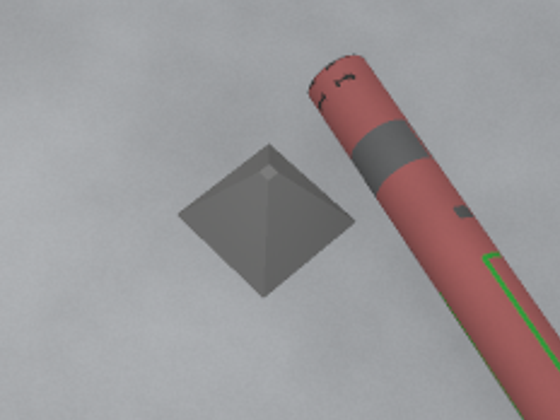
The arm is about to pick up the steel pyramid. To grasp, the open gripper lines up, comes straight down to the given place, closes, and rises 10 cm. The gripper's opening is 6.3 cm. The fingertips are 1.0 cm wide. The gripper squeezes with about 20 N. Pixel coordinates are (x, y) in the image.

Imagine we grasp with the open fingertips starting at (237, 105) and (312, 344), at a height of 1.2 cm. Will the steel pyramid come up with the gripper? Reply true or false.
false
